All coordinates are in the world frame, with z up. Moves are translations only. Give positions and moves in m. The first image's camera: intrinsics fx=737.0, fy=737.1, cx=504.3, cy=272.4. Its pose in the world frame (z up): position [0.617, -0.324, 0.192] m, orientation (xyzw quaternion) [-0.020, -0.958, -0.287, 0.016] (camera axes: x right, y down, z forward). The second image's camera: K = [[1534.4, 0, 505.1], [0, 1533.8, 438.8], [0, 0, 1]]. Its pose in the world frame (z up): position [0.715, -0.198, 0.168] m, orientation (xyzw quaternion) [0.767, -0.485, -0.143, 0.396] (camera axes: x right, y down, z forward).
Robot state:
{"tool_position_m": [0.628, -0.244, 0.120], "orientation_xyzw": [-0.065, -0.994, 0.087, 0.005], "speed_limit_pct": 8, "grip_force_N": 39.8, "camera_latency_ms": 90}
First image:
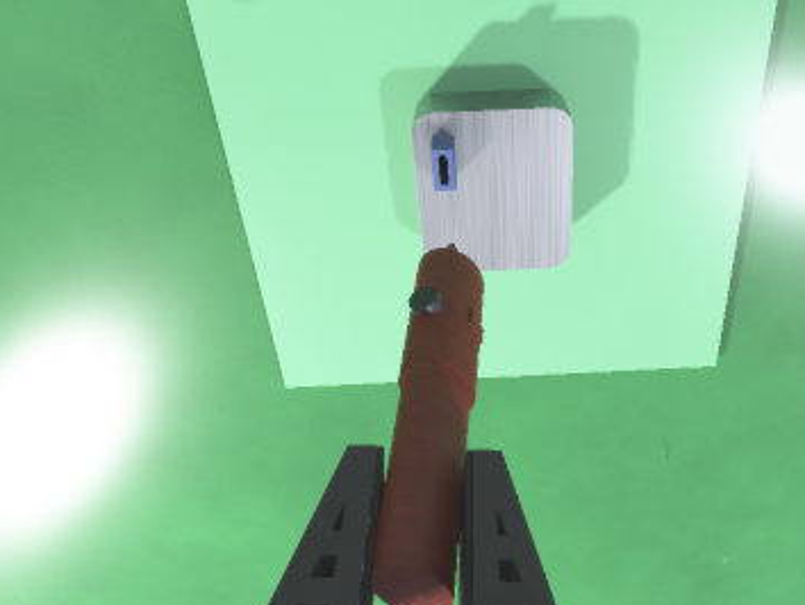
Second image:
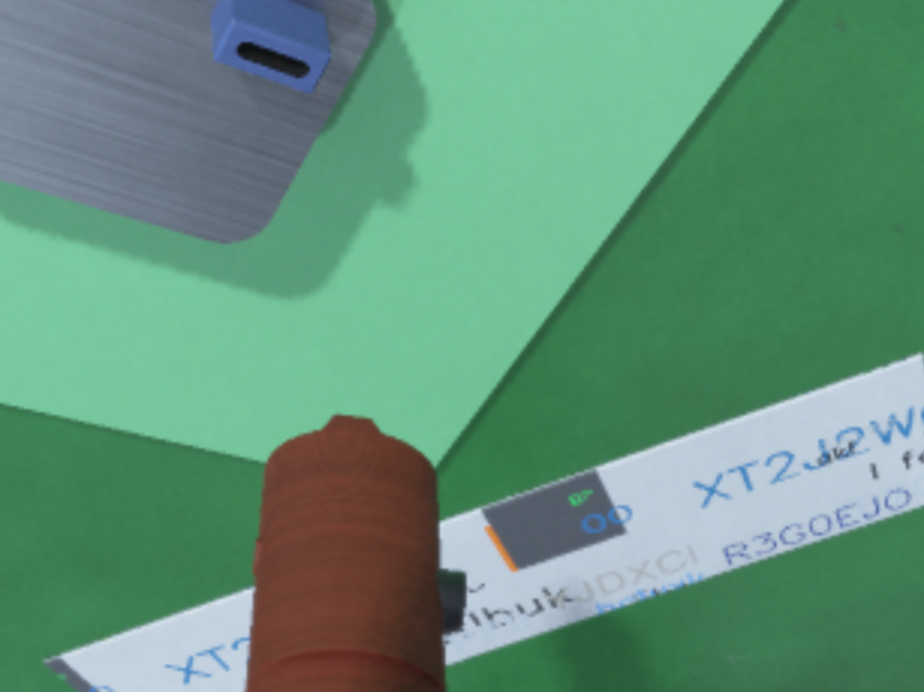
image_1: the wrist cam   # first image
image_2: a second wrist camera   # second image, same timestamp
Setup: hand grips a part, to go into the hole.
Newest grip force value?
39.8 N
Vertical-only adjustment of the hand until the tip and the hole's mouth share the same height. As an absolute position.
[0.628, -0.244, 0.072]
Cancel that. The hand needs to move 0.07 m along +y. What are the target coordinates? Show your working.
Now at [0.628, -0.244, 0.120]
Move by [0.000, 0.070, 0.000]
x: 0.628 + 0.000 = 0.628
y: -0.244 + 0.070 = -0.174
z: 0.120 + 0.000 = 0.120
=> [0.628, -0.174, 0.120]
